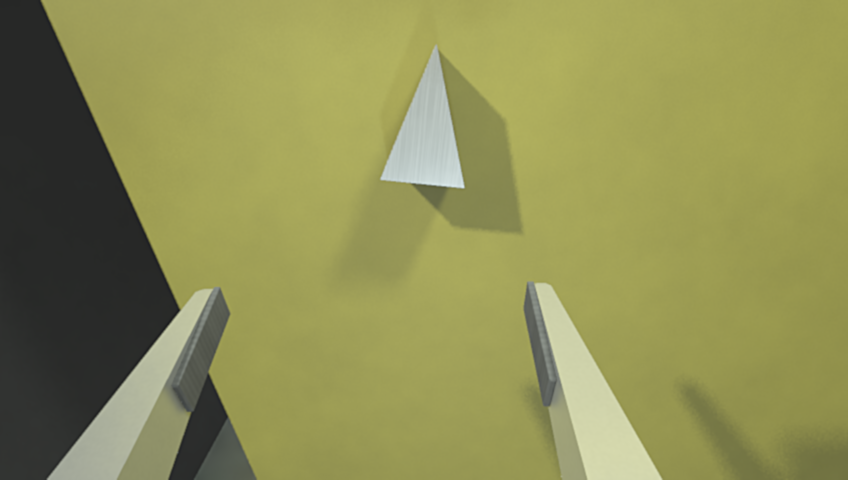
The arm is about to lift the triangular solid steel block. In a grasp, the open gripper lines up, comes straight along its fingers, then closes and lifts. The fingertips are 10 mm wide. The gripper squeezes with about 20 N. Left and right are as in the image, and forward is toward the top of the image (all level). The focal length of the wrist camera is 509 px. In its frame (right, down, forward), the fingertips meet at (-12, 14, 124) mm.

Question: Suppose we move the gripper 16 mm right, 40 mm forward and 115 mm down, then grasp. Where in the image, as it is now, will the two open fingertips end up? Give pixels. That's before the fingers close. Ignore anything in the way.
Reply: (348, 94) and (518, 90)

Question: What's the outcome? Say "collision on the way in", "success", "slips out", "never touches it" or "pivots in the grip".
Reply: success

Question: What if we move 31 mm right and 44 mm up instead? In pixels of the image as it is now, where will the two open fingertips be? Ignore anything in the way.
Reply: (316, 420) and (764, 414)

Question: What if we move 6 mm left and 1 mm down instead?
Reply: (204, 298) and (500, 292)
